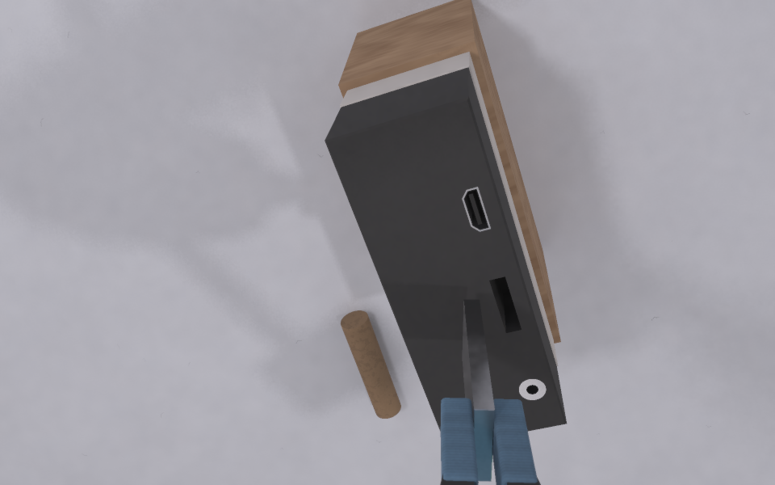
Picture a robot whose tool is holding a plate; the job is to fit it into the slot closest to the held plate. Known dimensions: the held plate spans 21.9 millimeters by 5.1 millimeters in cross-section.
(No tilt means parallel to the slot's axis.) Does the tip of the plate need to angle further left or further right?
Further right
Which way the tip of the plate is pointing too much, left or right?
It points too much to the left.
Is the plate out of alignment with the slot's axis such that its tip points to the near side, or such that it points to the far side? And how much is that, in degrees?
6° to the far side
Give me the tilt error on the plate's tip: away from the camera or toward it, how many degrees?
Away from the camera, 6°
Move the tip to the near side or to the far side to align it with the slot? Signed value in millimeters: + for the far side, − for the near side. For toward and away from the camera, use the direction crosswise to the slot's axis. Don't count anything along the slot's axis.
-1.8
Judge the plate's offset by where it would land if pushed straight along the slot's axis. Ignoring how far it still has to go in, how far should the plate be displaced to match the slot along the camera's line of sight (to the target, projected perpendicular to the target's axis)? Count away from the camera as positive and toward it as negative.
-1.8 mm
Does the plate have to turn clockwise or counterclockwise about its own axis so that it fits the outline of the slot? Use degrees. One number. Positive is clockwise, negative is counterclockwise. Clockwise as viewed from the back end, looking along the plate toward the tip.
-18
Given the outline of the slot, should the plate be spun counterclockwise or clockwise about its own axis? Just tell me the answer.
counterclockwise
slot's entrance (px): [505, 305]
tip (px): [470, 328]
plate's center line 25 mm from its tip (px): [474, 367]
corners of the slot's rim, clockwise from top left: [489, 280], [505, 276], [521, 329], [506, 333]
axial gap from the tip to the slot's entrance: 10.8 mm
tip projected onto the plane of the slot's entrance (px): [470, 311]
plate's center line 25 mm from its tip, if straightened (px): [471, 375]
